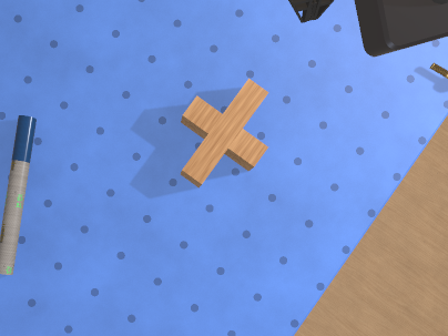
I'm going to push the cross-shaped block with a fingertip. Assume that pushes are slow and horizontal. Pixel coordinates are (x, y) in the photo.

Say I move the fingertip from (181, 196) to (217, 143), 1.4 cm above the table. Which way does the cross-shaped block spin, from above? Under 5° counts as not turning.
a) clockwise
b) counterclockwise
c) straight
c
